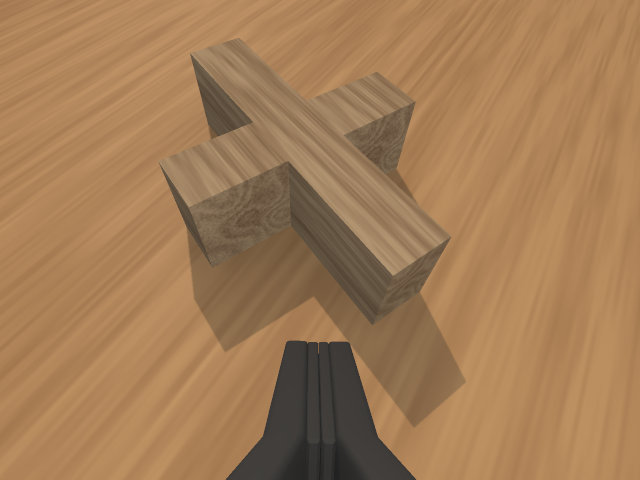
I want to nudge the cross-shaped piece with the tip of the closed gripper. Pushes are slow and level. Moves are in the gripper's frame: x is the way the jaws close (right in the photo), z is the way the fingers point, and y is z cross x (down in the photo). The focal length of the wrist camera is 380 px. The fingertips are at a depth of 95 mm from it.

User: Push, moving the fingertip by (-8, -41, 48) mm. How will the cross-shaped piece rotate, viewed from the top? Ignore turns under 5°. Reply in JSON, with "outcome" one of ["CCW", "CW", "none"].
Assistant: {"outcome": "none"}

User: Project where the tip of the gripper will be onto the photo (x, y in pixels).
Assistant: (296, 190)

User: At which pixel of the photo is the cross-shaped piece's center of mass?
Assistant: (298, 165)

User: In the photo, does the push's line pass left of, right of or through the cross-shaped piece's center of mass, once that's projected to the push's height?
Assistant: Through it

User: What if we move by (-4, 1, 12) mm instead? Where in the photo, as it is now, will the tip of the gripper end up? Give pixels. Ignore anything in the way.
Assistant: (301, 359)
